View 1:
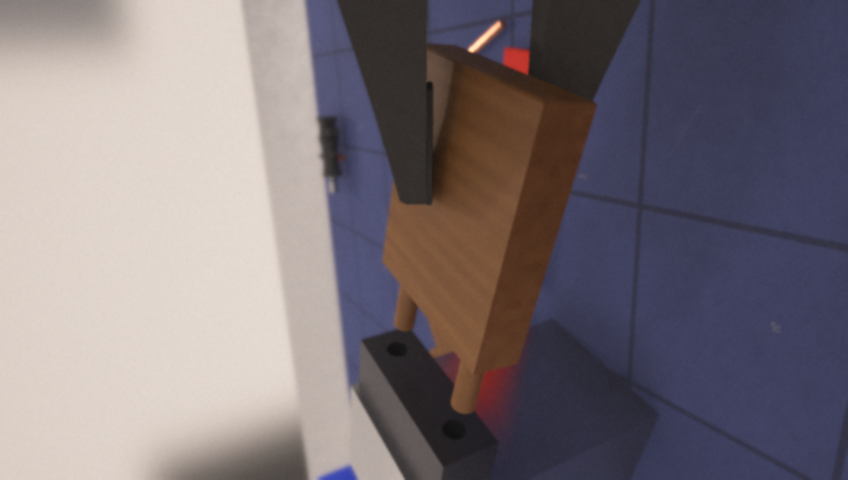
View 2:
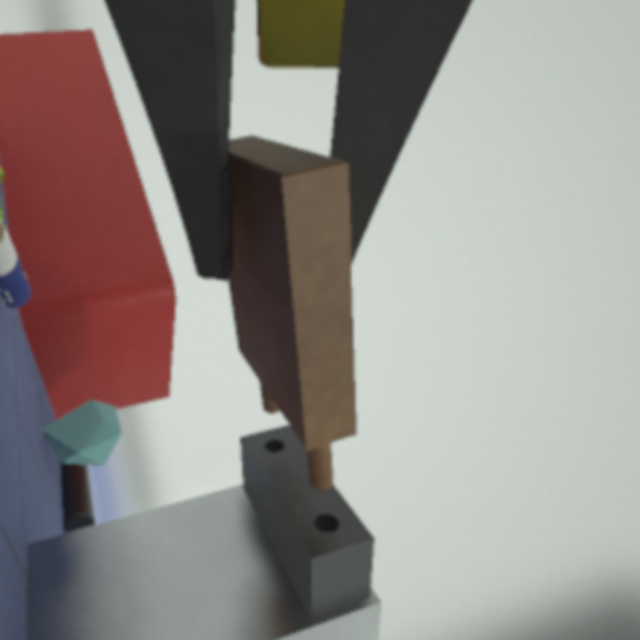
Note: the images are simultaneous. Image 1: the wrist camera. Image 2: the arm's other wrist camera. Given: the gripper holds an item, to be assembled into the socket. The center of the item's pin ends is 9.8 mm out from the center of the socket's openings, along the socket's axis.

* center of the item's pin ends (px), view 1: (430, 363)
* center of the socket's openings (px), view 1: (423, 386)
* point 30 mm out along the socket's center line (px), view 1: (435, 288)
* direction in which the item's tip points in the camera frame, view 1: [-0.15, 0.87, 0.47]
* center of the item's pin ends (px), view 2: (294, 442)
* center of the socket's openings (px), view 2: (298, 480)
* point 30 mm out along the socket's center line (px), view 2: (297, 373)
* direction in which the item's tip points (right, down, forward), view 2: [0.15, 0.88, 0.45]
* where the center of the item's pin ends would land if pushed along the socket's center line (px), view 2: (295, 474)
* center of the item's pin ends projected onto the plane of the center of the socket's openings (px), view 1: (426, 392)
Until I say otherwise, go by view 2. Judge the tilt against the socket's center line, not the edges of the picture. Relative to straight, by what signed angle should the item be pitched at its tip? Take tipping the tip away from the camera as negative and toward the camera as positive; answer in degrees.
+3°
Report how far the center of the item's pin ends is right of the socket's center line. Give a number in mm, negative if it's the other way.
-0.7
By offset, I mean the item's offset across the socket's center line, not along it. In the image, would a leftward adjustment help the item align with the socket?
No
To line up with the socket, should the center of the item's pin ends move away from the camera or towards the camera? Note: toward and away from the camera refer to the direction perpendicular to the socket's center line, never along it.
towards
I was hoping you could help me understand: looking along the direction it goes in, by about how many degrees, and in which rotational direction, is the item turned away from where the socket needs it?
2° clockwise
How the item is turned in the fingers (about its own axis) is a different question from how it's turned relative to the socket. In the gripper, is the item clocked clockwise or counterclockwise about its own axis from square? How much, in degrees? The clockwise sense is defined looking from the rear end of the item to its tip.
counterclockwise, 27°
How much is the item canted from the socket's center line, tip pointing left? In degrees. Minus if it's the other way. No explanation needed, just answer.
-4
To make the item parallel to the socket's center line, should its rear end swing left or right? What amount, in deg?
right, 4°
